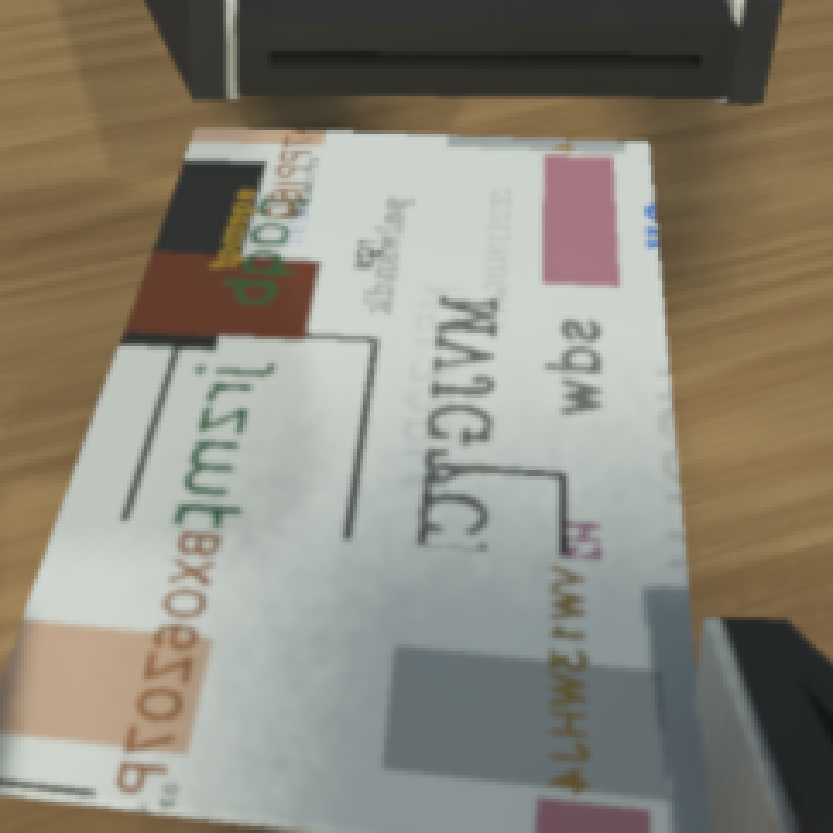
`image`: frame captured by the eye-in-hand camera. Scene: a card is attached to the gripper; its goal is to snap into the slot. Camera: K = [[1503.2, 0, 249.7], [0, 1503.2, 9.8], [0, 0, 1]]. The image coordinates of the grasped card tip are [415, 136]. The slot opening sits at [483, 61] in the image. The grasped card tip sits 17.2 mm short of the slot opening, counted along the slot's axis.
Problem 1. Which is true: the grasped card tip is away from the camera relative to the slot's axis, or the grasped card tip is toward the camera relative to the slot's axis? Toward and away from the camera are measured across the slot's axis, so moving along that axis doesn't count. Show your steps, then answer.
Tip at [415, 136], slot at [483, 61]
Gap along the axis ≈ 17.2 mm
Pushed straight in, it lands at [408, 58]
Its miss has a component of 12.7 px toward the camera
Scale that way ≈ 6.43 px/mm
Offset = 12.7 / 6.43 = 2.0 mm
Answer: Toward
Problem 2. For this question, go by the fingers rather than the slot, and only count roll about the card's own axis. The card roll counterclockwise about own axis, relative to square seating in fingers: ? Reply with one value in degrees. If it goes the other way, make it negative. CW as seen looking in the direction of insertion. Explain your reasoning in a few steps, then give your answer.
Across its tip, its midline runs from [207, 130] to [635, 144]
Square in the fingers, that would run from [206, 118] to [634, 156]
So it's rolled about 4° counterclockwise
Answer: 4
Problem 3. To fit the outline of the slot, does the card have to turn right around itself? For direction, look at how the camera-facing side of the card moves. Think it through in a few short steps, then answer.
Across its tip, its midline runs from [207, 130] to [635, 144]
Matched to the slot, that would run from [206, 118] to [634, 156]
So it's rolled about 4° left
Answer: Yes
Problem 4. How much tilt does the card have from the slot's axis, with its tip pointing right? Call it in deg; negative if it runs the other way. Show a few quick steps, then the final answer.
Tip at [415, 136]
50 mm back along its center line: [373, 452]
If it were straight, that would be at [447, 460]
The difference has a component of 72.1 px left
At about 10.92 px/mm, that's 72.1 / 10.92 = 6.6 mm
Its tail end leans asin(6.6 / 50) = 8° that way, so its tip points right
Answer: 8
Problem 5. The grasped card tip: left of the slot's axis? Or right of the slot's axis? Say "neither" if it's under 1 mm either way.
Left
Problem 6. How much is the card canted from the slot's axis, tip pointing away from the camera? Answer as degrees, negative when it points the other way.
2
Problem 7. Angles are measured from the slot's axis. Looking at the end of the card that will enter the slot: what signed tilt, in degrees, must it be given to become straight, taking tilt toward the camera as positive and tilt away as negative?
2°
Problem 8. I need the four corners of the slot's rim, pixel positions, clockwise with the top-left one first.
[268, 51], [701, 54], [699, 71], [268, 67]
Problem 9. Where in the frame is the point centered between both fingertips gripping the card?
[334, 697]
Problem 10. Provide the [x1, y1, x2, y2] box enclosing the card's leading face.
[206, 127, 636, 147]
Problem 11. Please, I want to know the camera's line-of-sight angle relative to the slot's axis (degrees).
34 degrees
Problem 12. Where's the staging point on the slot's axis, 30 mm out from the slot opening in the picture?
[509, 207]
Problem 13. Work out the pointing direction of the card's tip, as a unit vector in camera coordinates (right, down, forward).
[0.17, -0.51, 0.84]
